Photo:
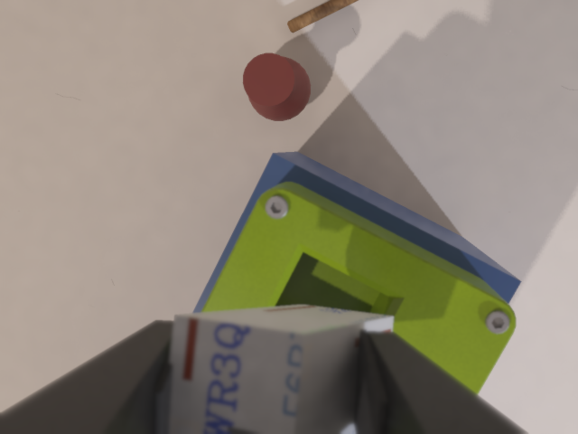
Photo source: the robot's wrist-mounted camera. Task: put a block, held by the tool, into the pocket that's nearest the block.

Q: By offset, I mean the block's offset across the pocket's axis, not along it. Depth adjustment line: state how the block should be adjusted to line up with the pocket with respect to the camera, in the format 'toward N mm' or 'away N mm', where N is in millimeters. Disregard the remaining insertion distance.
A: toward 1.7 mm

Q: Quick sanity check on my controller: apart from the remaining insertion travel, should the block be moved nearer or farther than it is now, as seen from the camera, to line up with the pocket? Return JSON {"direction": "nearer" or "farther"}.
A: {"direction": "nearer"}

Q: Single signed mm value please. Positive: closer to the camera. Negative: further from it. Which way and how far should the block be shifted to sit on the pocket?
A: 1.7

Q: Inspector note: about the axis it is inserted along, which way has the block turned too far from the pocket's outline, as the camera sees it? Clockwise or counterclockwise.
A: counterclockwise

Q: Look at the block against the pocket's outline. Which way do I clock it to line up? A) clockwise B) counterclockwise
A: A

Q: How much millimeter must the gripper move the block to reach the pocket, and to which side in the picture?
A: 5.0 mm to the left

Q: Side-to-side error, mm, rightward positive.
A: 5.0 mm

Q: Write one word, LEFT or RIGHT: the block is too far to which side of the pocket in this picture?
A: RIGHT

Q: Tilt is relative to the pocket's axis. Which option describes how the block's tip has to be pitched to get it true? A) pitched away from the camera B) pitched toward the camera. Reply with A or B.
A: B

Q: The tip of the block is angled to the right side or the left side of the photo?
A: It is angled to the right side.

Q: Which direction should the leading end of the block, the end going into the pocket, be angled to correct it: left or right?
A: left
